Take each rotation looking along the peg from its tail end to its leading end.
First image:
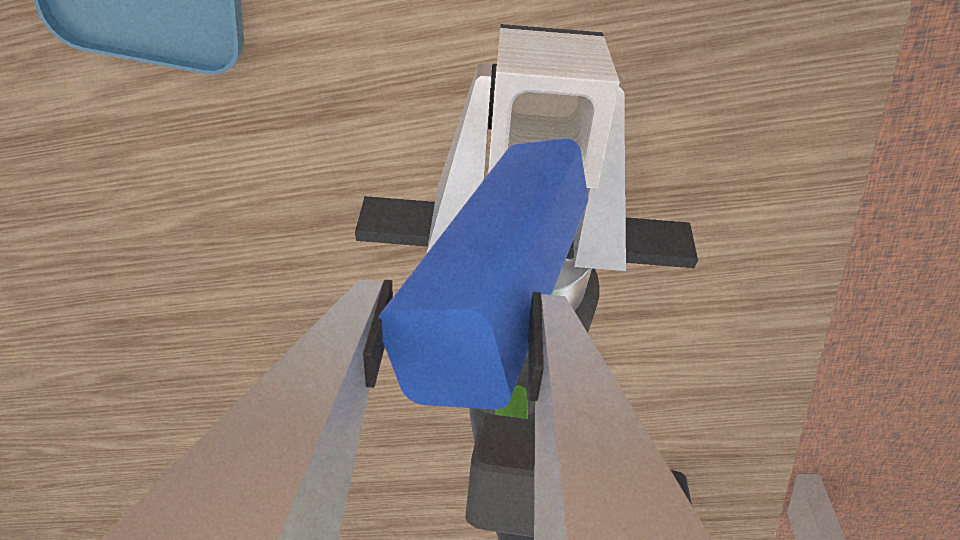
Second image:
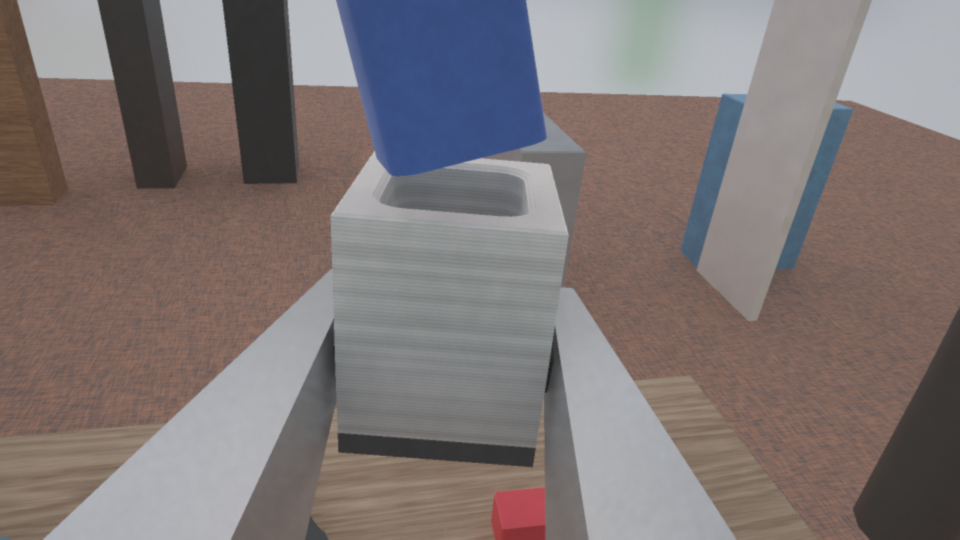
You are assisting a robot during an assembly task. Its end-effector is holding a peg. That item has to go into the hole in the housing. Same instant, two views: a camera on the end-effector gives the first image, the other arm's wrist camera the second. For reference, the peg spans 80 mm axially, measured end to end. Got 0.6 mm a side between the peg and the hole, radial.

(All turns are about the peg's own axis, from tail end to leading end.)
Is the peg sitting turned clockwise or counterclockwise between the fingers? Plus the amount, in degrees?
counterclockwise, 18°
